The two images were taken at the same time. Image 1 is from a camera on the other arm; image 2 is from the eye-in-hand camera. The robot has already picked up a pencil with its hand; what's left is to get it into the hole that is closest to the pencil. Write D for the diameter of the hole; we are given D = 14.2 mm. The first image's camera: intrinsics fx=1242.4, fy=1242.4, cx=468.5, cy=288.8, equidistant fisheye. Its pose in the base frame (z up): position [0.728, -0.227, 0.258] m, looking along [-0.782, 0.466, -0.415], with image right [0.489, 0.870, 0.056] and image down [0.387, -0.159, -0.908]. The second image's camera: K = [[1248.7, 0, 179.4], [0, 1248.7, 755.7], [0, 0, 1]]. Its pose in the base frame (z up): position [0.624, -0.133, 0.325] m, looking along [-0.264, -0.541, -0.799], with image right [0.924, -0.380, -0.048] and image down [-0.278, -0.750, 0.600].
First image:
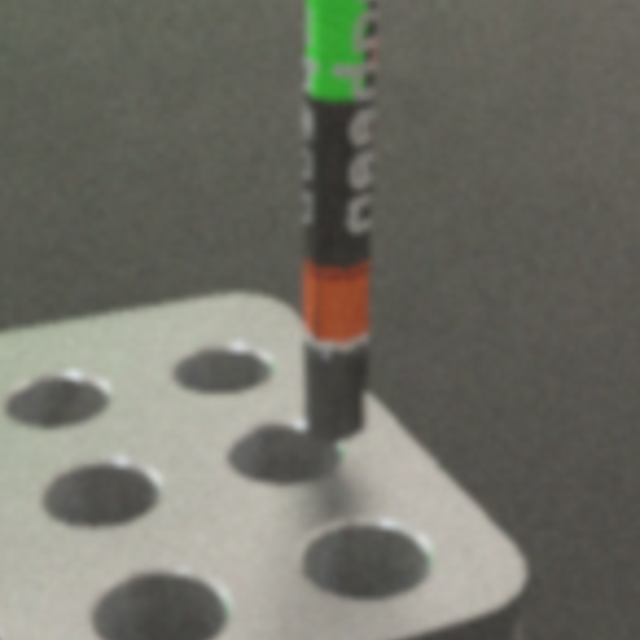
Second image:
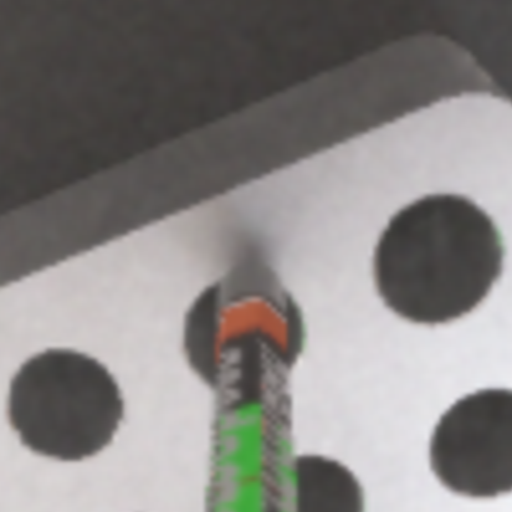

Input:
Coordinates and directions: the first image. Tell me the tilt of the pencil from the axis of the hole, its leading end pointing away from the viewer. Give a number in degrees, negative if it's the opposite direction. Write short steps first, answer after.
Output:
Leading end at [334, 430]
30 mm back along its center line: [337, 200]
If it were straight, that would be at [337, 200]
The difference has a component of 0.0 px away from the viewer
At about 3.15 px/mm, that's 0.0 / 3.15 = 0.0 mm
Its rear end leans asin(0.0 / 30) = 0° that way
Final answer: 0
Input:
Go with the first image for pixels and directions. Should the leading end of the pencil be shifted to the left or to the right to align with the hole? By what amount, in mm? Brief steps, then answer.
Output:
Leading end at [334, 430], hole at [284, 452]
Gap along the axis ≈ 3.5 mm
Pushed straight in, it lands at [334, 454]
Its miss has a component of 49.9 px to the right
Scale that way ≈ 8.05 px/mm
Offset = 49.9 / 8.05 = 6.2 mm
Final answer: 6.2 mm left
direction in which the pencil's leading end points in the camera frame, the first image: [-0.06, 0.91, 0.41]
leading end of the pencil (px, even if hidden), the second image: [251, 294]
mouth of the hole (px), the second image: [243, 338]
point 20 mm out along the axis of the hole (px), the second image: [242, 401]
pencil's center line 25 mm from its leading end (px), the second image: [250, 372]
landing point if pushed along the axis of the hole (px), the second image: [251, 285]
